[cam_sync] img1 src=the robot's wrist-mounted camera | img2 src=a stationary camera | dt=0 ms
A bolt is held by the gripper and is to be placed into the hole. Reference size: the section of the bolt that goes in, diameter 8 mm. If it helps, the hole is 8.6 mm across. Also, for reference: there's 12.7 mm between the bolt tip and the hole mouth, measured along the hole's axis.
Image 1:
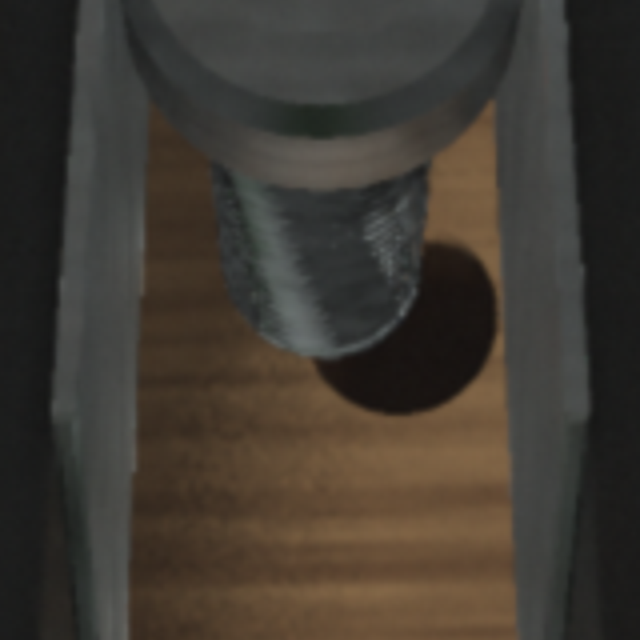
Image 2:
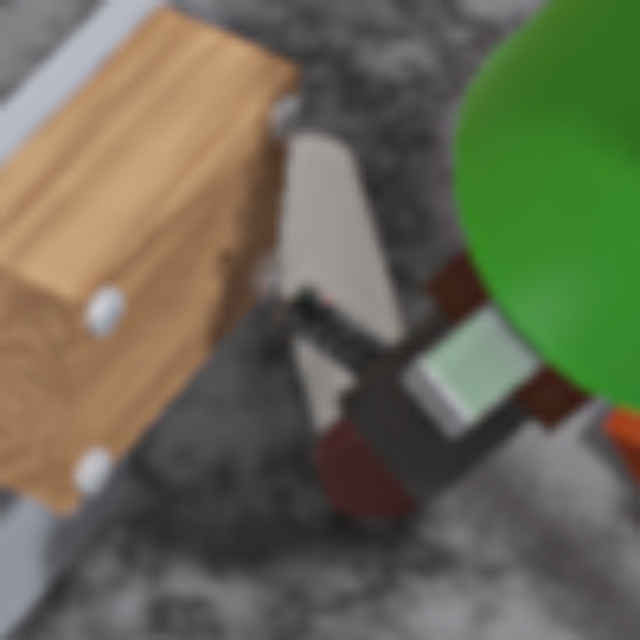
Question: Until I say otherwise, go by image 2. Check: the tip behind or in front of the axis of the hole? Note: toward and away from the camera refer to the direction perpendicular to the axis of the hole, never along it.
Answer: behind
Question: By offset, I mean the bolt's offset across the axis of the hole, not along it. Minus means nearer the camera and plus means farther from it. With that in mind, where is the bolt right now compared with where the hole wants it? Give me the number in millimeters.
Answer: +0.9 mm
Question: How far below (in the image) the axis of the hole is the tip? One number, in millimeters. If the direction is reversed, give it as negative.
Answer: -1.0
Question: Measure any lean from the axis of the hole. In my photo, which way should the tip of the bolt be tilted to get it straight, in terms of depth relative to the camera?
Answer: Toward the camera
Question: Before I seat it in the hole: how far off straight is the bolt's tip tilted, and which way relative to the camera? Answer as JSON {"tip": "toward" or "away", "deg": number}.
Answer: {"tip": "away", "deg": 2}
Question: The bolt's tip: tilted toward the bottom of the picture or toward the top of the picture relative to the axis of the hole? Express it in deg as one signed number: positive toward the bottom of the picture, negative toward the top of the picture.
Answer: -11
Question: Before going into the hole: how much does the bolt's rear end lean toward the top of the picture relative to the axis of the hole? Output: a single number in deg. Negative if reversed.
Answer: -11
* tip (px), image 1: (321, 263)
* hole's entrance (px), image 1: (400, 316)
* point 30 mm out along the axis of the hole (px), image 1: (279, 171)
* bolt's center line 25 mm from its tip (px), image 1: (321, 48)
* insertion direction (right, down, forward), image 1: [0.16, 0.26, 0.95]
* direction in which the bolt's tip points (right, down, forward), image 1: [0.00, 0.35, 0.94]
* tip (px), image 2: (293, 302)
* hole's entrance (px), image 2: (217, 274)
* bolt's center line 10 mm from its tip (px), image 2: (344, 339)
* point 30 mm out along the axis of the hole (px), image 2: (389, 354)
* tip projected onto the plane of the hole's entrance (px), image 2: (221, 269)
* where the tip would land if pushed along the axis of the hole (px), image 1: (368, 317)
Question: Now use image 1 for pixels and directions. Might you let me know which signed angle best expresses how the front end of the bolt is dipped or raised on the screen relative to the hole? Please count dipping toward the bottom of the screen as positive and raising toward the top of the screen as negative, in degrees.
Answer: +6°
